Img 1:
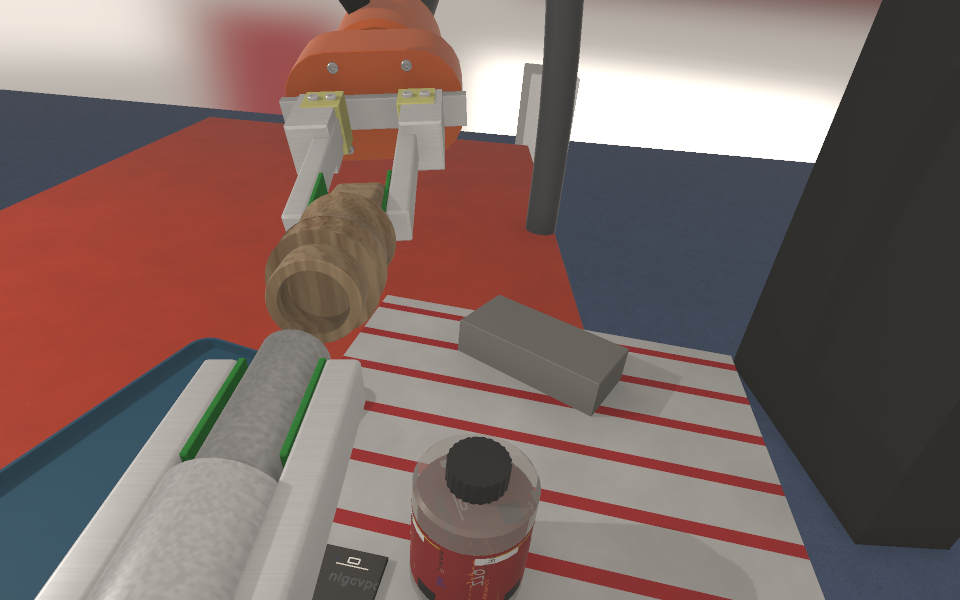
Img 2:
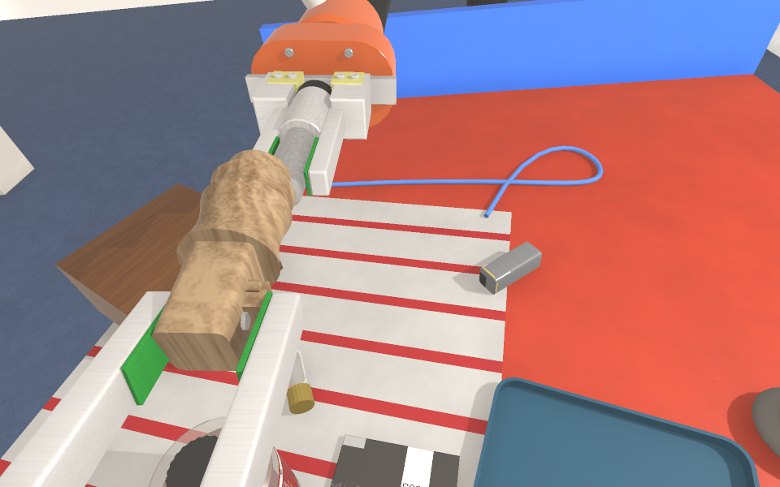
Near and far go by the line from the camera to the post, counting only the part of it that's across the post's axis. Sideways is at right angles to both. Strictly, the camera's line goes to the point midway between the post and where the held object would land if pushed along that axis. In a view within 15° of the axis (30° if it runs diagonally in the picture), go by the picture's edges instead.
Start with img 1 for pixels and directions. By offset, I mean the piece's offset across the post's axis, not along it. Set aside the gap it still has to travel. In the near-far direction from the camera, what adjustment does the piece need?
Move it farther from the camera.
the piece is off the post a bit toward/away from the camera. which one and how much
toward, 13 mm
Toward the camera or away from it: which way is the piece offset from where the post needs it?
Toward
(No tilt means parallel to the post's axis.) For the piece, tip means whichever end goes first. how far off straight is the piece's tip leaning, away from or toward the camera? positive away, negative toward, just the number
-5°
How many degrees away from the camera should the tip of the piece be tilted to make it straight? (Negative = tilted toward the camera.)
5°
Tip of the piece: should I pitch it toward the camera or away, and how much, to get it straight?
Away, 5°
